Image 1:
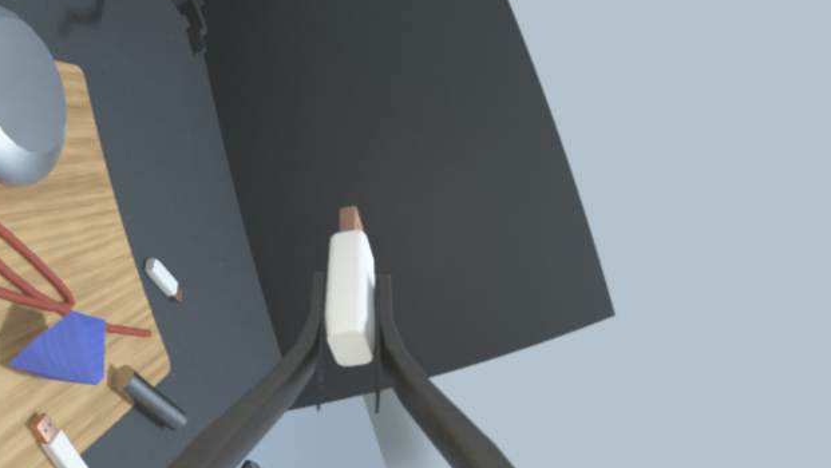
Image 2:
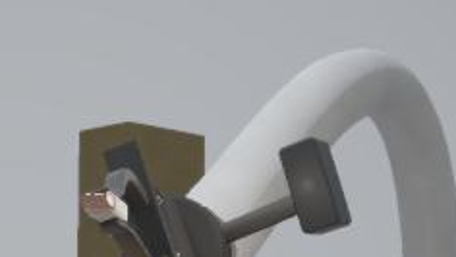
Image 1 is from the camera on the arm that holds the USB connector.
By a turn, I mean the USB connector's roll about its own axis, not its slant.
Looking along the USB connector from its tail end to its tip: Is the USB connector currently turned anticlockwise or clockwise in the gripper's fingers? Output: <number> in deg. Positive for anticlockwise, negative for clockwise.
15
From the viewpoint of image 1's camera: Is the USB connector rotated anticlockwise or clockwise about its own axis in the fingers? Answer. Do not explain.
anticlockwise
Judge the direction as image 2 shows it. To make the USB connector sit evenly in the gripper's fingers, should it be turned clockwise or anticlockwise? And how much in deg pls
anticlockwise, 15°
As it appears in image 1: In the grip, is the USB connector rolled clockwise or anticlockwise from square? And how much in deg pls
anticlockwise, 15°
